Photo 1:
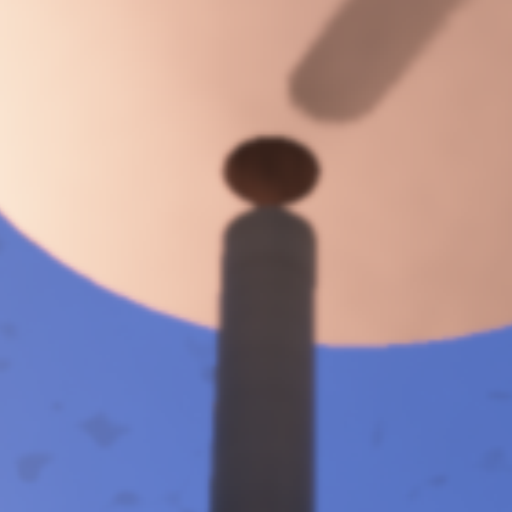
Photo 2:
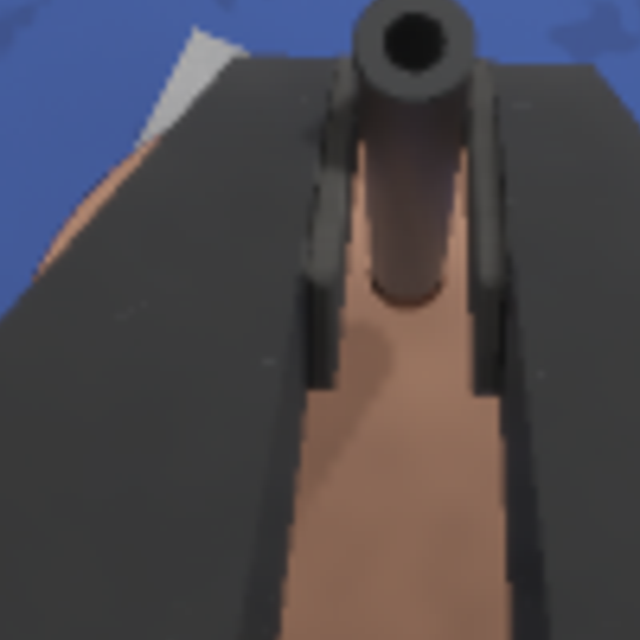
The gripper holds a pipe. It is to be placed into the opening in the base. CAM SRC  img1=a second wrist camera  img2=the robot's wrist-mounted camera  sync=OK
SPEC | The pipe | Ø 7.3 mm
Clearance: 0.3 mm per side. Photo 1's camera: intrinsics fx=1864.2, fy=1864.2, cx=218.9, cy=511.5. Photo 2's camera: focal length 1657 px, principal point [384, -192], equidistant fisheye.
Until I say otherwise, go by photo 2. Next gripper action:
It's lined up and straight, so push it straight in.
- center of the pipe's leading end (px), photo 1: [269, 240]
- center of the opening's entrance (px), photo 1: [271, 172]
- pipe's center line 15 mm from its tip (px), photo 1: [265, 393]
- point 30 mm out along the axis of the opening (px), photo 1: [262, 476]
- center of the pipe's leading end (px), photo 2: [407, 262]
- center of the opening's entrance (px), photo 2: [407, 273]
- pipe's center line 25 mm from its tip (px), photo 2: [409, 207]
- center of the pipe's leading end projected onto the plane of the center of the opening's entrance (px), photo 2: [407, 275]
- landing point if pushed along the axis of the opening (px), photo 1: [271, 170]
